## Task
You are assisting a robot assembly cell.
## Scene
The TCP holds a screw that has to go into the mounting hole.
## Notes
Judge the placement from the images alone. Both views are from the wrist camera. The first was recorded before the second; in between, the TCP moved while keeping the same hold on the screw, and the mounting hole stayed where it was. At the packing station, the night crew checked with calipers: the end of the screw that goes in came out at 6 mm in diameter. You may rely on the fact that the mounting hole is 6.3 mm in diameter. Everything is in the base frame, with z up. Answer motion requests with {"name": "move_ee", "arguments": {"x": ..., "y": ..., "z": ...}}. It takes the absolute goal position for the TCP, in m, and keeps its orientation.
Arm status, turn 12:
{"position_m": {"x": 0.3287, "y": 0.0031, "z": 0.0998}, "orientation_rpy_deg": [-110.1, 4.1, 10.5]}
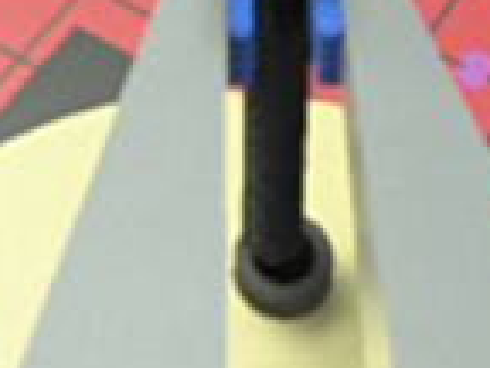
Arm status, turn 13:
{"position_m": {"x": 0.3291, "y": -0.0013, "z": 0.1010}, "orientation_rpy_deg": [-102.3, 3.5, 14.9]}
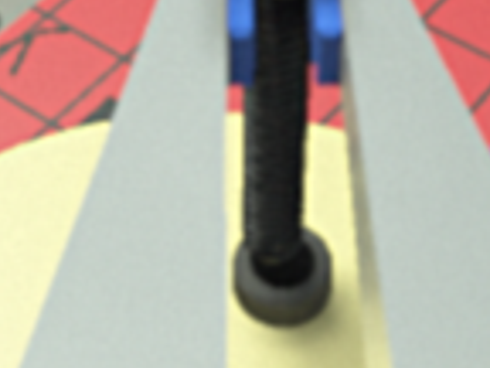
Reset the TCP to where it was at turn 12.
{"name": "move_ee", "arguments": {"x": 0.3287, "y": 0.0031, "z": 0.0998}}

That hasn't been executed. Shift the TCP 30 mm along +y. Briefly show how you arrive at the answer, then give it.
Now at {"x": 0.3291, "y": -0.0013, "z": 0.1010}
Move by {"x": 0.0000, "y": 0.0300, "z": 0.0000}
x: 0.3291 + 0.0000 = 0.3291
y: -0.0013 + 0.0300 = 0.0287
z: 0.1010 + 0.0000 = 0.1010
So: {"name": "move_ee", "arguments": {"x": 0.3291, "y": 0.0287, "z": 0.1010}}
